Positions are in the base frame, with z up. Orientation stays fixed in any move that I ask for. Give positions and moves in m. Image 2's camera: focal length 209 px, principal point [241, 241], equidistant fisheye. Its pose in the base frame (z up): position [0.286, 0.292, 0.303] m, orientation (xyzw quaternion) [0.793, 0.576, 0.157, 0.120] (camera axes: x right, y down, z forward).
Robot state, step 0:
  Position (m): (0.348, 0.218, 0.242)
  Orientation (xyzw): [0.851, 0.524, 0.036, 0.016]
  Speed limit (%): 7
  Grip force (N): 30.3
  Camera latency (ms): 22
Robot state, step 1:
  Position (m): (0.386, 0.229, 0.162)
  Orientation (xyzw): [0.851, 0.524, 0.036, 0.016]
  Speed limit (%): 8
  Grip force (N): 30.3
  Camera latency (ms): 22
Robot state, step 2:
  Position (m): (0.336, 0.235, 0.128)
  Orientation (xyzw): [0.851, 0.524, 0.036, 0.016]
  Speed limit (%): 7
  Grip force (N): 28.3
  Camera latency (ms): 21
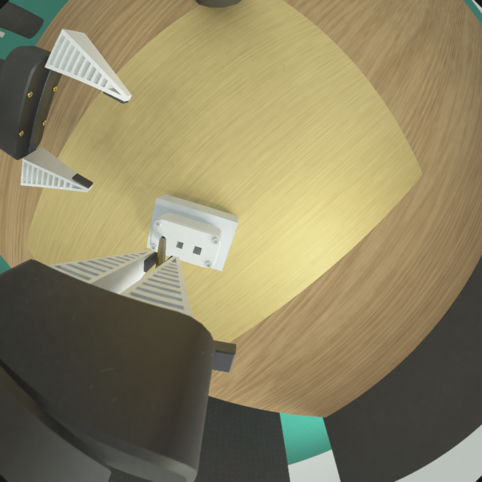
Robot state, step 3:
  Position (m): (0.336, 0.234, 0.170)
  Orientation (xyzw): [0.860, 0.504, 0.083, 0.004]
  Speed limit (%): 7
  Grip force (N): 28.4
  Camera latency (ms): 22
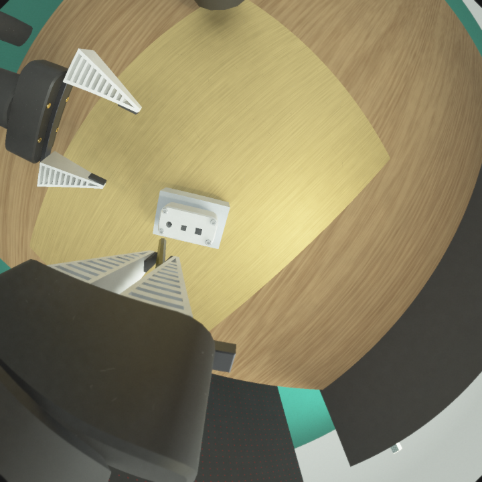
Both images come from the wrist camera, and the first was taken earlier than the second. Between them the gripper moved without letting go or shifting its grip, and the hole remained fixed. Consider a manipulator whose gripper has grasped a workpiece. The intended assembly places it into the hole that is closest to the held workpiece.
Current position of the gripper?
(0.336, 0.234, 0.170)
